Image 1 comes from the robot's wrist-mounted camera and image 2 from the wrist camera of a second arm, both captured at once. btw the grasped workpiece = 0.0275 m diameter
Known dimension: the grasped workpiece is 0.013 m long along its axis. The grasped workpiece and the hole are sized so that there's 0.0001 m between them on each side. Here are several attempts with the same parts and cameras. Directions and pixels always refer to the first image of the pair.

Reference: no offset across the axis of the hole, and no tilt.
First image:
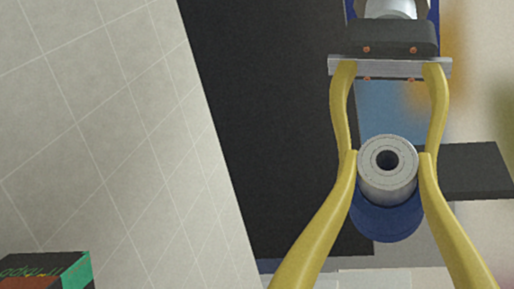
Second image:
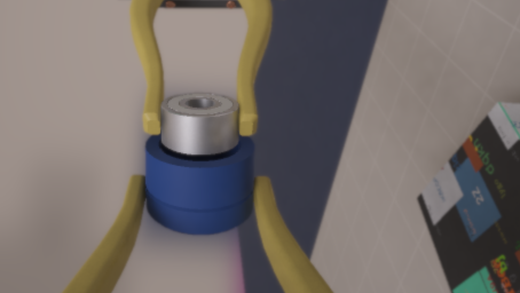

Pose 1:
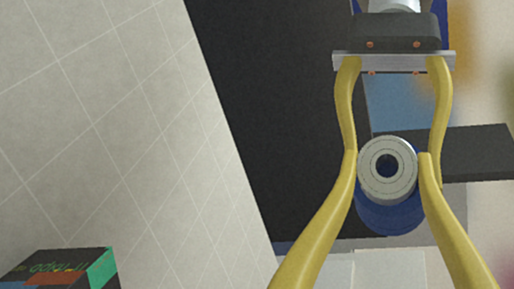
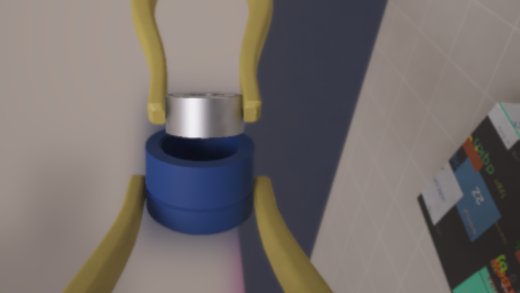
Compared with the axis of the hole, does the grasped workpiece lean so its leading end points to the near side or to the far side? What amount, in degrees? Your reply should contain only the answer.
Far side, 12 degrees
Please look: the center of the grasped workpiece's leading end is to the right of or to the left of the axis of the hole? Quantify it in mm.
Left, 1.7 mm
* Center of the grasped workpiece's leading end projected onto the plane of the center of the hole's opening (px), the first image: (387, 177)

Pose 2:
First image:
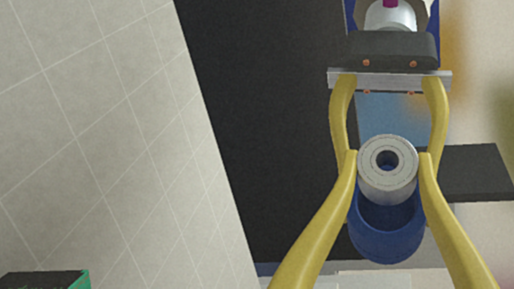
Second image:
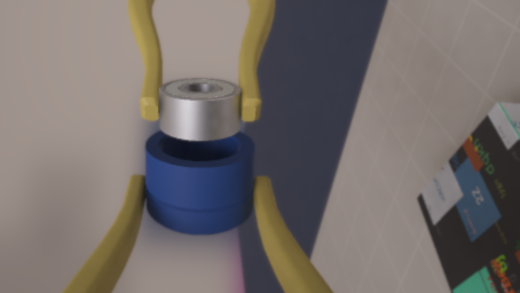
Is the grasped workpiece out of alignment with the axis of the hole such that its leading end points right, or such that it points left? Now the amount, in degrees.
0 degrees
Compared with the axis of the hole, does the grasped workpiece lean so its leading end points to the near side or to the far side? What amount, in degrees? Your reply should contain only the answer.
0 degrees
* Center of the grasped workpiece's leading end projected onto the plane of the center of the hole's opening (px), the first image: (386, 185)

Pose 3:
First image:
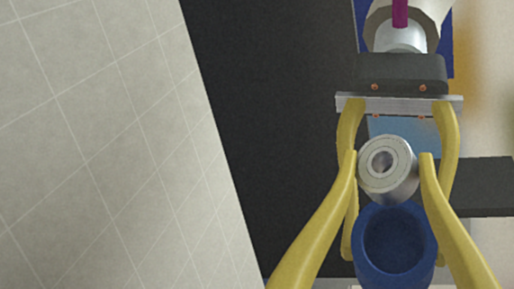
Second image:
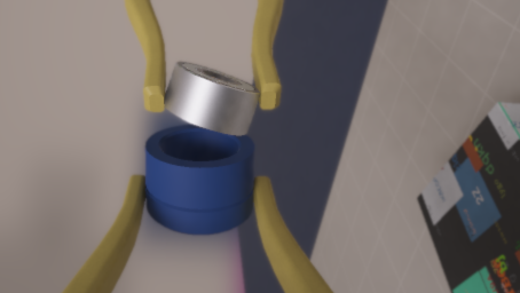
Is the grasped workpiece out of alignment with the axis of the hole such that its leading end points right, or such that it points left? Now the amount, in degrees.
Right, 19 degrees
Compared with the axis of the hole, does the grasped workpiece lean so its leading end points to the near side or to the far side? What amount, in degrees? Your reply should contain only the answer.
Far side, 5 degrees
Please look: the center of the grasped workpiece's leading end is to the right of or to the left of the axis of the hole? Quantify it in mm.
Left, 0.6 mm
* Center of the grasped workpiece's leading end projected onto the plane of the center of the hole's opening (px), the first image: (392, 194)
